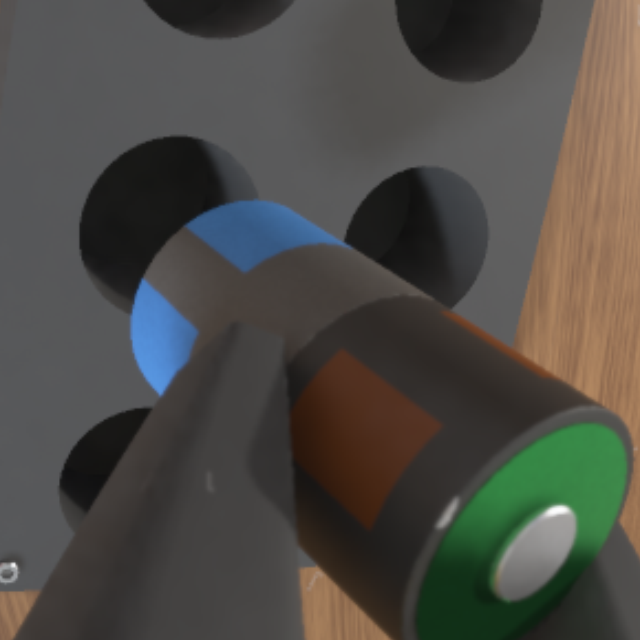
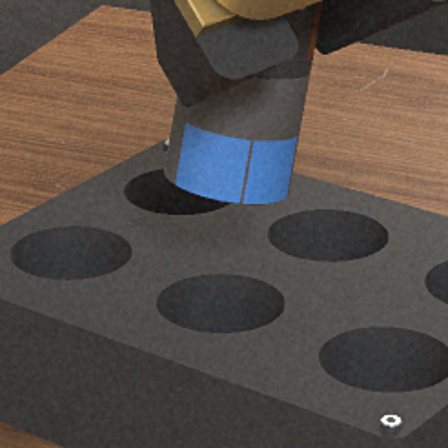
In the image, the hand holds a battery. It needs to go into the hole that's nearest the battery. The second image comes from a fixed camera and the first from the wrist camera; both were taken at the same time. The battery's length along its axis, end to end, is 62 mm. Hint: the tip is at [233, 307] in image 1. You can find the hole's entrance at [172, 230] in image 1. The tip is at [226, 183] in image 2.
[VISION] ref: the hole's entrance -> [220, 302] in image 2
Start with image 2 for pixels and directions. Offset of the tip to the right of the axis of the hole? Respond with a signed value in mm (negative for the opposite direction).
+1.7

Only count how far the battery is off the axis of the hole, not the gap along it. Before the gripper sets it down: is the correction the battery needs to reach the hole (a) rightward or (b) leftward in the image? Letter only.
b

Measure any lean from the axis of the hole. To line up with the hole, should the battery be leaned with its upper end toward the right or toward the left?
Its upper end should be leaned toward the left.

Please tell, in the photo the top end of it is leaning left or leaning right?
right

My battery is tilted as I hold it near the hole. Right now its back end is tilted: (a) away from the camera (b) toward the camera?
a

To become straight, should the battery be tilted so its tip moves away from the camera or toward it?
It should be tilted so its tip moves away from the camera.

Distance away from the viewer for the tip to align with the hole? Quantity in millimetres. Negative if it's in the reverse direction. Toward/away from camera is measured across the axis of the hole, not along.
+1.0
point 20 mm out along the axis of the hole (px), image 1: [205, 264]
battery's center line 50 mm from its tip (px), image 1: [459, 494]
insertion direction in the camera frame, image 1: [-0.51, -0.34, 0.79]
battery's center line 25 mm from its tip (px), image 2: [242, 91]
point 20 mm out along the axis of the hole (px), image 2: [220, 233]
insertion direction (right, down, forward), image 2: [0.02, 0.96, 0.27]
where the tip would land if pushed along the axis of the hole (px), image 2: [227, 304]
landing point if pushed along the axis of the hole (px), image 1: [172, 241]

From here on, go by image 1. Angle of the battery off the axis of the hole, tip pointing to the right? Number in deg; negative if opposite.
-9

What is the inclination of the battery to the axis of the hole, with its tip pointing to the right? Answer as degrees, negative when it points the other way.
-9

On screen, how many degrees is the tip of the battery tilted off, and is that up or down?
7°, up
